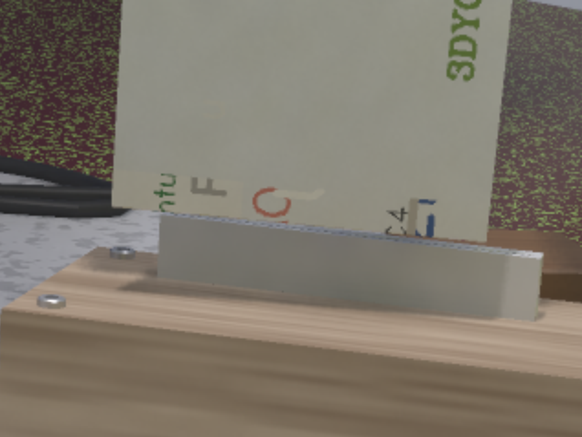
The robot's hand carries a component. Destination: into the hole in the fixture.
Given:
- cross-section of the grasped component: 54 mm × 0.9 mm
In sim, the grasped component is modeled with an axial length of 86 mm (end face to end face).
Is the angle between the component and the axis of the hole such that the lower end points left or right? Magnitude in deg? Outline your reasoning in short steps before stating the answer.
Lower end at (300, 224)
20 mm back along its center line: (311, 87)
If it were straight, that would be at (309, 86)
The difference has a component of 1.6 px right
At about 7.09 px/mm, that's 1.6 / 7.09 = 0.2 mm
Its tail end leans asin(0.2 / 20) = 1° that way, so its lower end points left
Answer: 1° left
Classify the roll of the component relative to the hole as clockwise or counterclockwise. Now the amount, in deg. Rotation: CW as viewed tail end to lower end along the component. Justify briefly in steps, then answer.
Across its lower end, its midline runs from (121, 207) to (476, 241)
Matched to the hole, that would run from (126, 201) to (475, 248)
So it's rolled about 9° counterclockwise
Answer: 9° counterclockwise
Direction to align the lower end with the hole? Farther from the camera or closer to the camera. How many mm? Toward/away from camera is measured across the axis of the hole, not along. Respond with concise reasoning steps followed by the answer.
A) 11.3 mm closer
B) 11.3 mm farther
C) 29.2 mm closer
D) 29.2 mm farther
Lower end at (300, 224), hole at (351, 233)
Gap along the axis ≈ 3.0 mm
Pushed straight in, it lands at (298, 245)
Its miss has a component of 15.4 px closer to the camera
Scale that way ≈ 1.36 px/mm
Offset = 15.4 / 1.36 = 11.3 mm
Answer: B
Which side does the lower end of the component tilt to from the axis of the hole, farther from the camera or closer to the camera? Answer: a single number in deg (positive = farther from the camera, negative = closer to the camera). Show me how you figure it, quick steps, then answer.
If it were straight, the component would be seen about 79° from end-on
It's seen about 76° from end-on
Its tail end leans 79 - 76 = 3° closer to the camera, so its lower end points farther from the camera
Answer: 3
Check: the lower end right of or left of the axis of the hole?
Left
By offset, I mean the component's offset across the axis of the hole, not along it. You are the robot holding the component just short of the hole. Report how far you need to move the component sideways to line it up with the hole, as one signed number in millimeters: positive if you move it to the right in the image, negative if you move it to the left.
+7.7 mm
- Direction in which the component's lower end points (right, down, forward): [-0.11, 0.94, 0.32]
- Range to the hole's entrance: 34.7 cm
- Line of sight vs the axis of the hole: 79°
